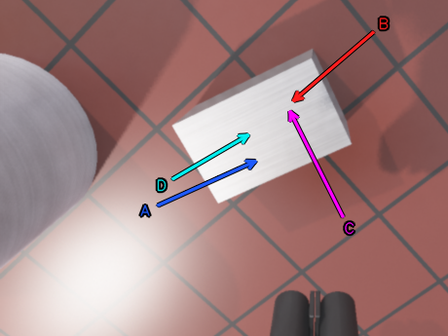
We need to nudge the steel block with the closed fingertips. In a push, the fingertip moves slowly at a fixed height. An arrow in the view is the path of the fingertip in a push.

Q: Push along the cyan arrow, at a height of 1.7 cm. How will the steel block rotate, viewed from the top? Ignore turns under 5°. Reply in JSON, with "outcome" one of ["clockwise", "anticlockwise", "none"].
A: {"outcome": "none"}
